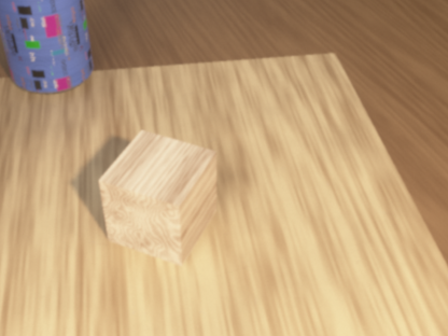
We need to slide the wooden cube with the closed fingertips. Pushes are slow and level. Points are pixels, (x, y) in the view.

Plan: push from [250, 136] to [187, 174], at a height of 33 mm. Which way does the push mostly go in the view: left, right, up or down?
left

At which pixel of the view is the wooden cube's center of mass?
[161, 196]

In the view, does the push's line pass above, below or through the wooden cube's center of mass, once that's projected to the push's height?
Through it

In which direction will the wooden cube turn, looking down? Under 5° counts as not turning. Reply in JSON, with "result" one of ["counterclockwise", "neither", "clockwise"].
{"result": "neither"}
